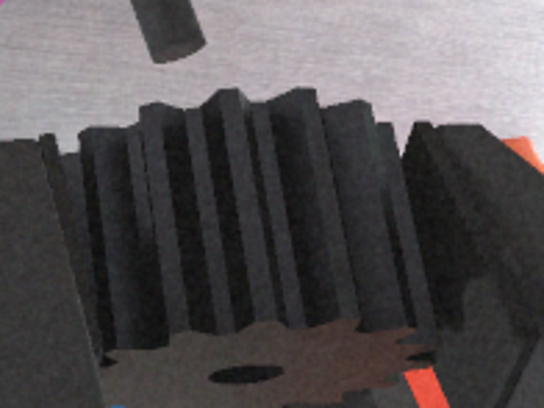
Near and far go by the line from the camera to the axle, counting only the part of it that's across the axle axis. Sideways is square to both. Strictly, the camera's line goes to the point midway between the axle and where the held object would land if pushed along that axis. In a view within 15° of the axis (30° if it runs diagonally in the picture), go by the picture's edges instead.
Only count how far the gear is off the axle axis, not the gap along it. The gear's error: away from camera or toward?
Away from the camera.
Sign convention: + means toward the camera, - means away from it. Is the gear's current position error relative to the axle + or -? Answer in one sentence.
The error is -.
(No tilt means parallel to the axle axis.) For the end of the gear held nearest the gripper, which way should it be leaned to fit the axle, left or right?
right
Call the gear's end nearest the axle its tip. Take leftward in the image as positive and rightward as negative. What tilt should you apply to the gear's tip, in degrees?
10°
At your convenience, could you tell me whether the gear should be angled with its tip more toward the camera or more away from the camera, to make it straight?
Toward
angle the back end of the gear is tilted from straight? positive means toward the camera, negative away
+10°
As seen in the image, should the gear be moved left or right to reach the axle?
Right
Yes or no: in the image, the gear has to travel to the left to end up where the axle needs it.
No
